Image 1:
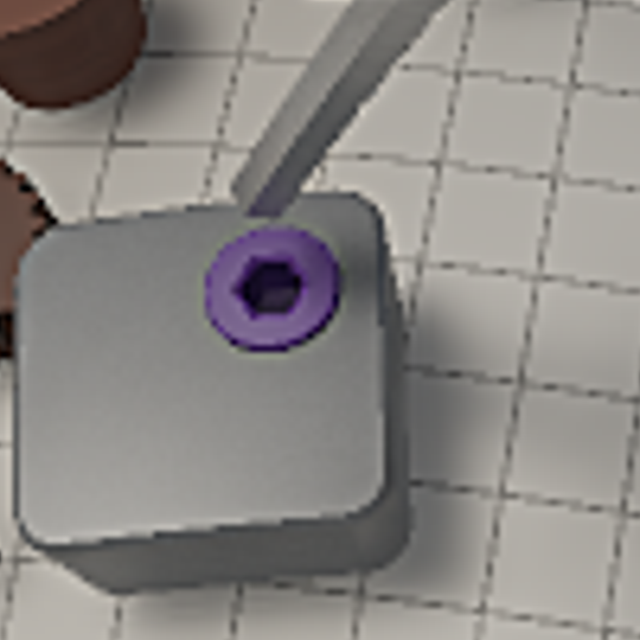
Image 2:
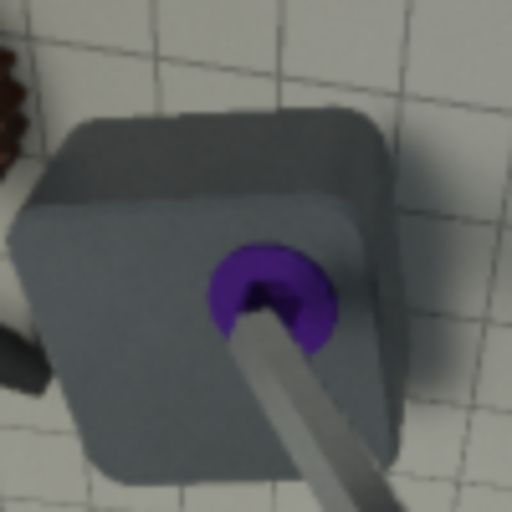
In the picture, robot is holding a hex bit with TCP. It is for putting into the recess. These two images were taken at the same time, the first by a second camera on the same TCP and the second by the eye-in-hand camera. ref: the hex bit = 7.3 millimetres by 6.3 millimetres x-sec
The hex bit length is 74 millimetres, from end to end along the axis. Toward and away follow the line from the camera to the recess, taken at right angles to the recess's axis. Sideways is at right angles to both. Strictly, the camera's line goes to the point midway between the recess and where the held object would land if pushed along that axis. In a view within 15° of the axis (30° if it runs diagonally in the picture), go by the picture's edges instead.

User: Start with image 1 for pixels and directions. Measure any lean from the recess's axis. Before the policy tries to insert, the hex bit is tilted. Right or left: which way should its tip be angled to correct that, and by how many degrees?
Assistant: Right, 24 degrees
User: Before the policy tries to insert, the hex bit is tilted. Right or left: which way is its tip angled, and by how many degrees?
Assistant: Left, 24 degrees
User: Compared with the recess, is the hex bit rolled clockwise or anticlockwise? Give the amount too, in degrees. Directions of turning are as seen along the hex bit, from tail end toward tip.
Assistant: 3° clockwise
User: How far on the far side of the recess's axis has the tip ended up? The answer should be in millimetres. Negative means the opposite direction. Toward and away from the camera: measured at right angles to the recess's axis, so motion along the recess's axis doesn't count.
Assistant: 4
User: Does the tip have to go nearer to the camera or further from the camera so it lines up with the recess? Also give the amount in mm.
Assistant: 4 mm nearer
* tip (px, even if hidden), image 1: (261, 193)
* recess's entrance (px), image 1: (271, 285)
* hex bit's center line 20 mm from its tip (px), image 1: (322, 105)
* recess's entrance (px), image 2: (272, 309)
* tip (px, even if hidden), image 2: (257, 335)
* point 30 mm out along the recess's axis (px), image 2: (231, 461)
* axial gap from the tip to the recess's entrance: 14 mm
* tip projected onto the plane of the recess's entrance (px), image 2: (275, 272)
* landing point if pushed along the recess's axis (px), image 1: (281, 247)
